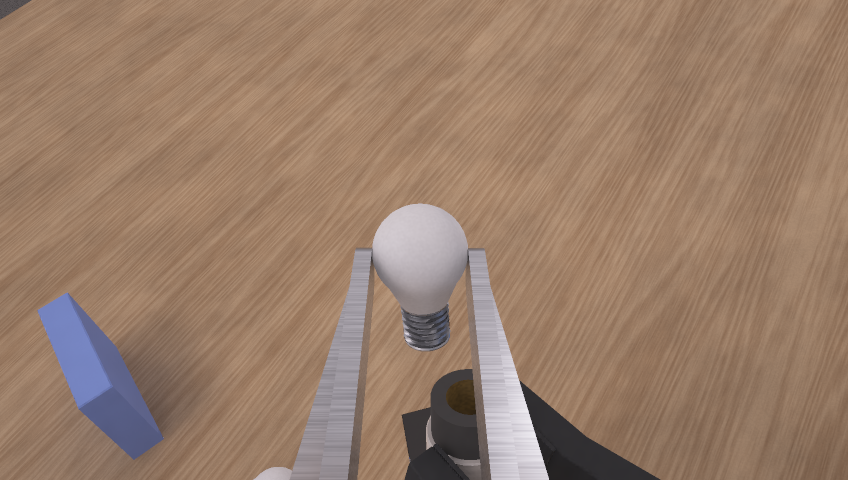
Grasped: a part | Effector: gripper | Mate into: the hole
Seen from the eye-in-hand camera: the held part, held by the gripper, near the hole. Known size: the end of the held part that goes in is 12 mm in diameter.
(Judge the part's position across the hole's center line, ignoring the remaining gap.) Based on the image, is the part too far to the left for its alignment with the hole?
Yes
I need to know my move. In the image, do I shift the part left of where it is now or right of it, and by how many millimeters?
Right of it, 11.0 mm
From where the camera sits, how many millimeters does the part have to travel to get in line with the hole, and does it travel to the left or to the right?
11.0 mm, to the right
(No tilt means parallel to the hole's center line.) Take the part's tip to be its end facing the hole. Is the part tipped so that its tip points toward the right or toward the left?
Its tip points toward the right.
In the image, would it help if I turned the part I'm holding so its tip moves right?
No
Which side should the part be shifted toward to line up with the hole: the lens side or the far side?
the far side
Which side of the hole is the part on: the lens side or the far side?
the lens side
